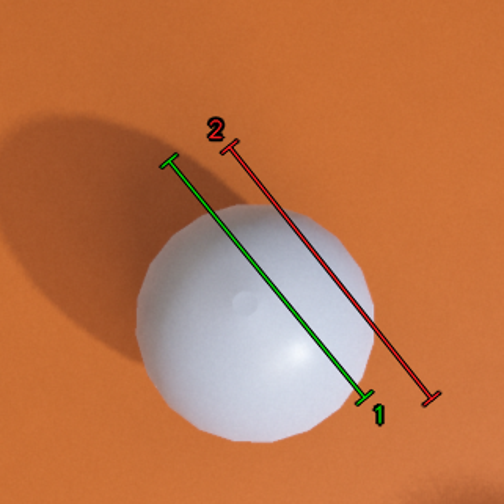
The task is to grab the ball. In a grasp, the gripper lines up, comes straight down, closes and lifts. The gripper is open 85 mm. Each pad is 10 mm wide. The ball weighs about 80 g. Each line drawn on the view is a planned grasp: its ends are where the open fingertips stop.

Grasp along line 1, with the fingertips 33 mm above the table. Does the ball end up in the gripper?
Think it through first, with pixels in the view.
Open fingertips: (169, 160) and (364, 397)
Way in: clear.
The fingers overlap it by 30 mm from their tips.
Width at the pads: 61 mm
Once gripped, the pads press on it about 20° from head-on.
Weight: about 80 g
Center of mass: (256, 323), 10 mm horizontally from the middle of where it's gripped
The pads can hold that.
Answer: Yes.
